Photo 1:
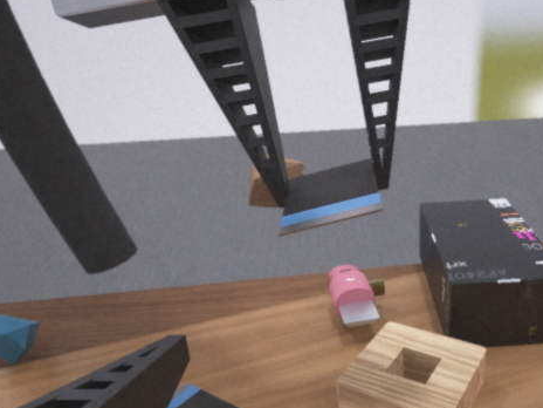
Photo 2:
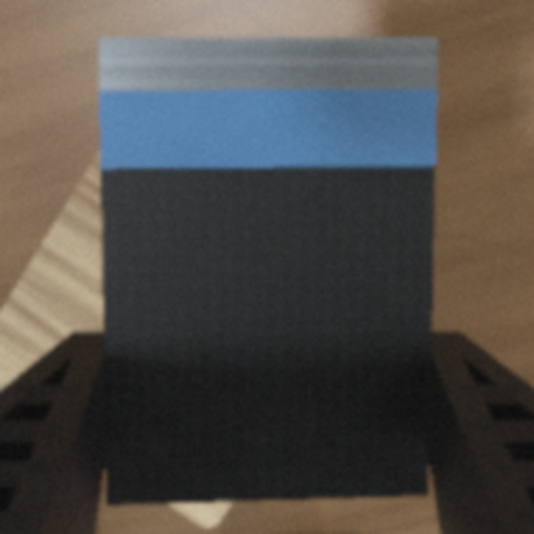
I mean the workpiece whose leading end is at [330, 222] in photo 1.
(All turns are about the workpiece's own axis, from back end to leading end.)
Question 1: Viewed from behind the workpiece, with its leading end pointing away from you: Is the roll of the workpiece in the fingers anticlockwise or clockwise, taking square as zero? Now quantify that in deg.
clockwise, 4°
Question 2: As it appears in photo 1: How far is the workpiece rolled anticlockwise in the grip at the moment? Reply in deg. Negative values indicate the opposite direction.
4
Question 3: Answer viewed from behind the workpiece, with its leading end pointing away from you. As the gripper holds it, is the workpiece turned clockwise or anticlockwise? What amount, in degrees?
clockwise, 4°
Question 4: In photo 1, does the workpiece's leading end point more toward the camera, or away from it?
toward
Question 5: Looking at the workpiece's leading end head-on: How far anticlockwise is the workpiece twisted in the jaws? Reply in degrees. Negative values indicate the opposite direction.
4
